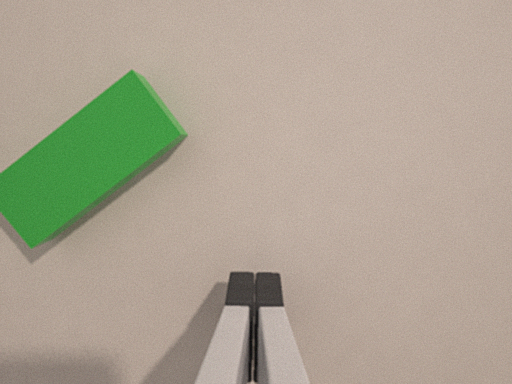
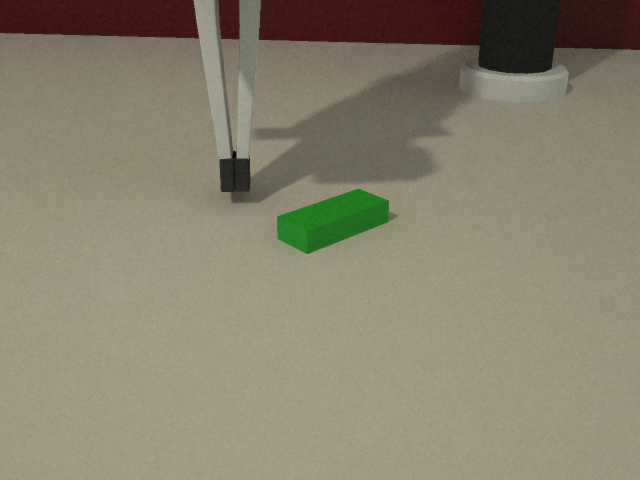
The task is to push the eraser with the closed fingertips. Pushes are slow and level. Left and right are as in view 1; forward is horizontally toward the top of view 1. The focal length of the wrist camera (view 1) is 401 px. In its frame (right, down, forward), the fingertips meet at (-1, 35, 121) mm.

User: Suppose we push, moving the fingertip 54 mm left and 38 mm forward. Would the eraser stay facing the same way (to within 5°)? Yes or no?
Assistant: No
